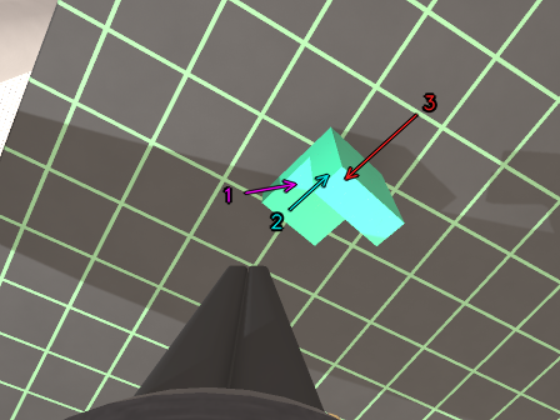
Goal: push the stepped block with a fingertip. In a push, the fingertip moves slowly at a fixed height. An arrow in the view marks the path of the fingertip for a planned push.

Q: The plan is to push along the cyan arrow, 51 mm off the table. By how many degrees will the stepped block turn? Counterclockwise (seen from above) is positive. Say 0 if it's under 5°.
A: -29
